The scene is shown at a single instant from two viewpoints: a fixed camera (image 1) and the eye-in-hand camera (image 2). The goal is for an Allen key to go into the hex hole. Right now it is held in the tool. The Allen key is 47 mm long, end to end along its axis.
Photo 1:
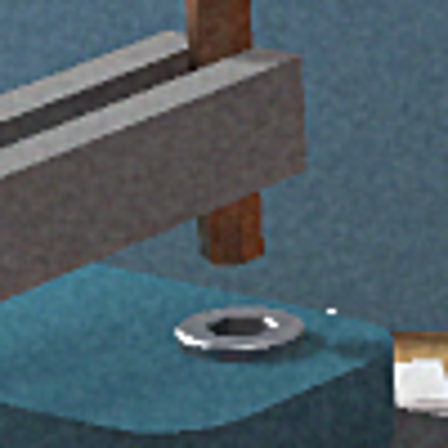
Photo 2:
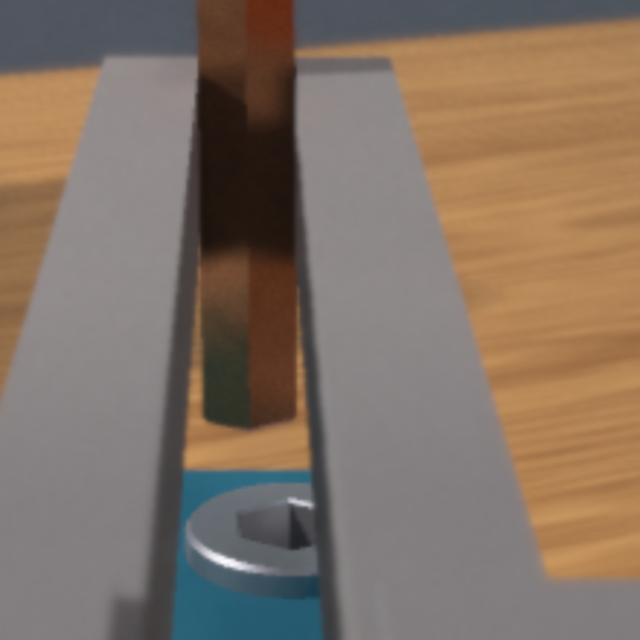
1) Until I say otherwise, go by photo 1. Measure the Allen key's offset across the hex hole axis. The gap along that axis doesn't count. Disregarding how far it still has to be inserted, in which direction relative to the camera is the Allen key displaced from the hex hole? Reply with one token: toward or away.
away
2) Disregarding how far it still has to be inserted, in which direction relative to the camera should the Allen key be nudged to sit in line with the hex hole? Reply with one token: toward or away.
toward
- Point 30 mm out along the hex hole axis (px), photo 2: (292, 157)
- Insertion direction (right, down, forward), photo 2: [0.00, 0.99, 0.13]
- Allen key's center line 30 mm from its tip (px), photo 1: (219, 39)
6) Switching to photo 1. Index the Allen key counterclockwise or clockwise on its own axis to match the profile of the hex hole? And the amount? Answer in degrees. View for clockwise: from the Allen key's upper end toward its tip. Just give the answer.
0 deg
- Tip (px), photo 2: (249, 413)
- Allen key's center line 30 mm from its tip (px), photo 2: (246, 50)
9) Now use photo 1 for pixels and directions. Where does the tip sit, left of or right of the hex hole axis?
Left
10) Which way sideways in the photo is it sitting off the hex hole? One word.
left
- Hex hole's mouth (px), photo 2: (291, 523)
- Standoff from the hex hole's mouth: 8 mm
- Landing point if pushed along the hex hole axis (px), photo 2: (249, 509)
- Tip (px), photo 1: (231, 257)
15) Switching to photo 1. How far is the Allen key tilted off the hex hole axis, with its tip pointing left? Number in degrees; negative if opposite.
-1
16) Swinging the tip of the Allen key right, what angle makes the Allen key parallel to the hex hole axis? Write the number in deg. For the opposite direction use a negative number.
-1
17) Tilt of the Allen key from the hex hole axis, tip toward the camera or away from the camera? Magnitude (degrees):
Away, 1 deg
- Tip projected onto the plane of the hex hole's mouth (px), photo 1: (233, 316)
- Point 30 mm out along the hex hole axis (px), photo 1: (234, 106)
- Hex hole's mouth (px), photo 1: (240, 325)
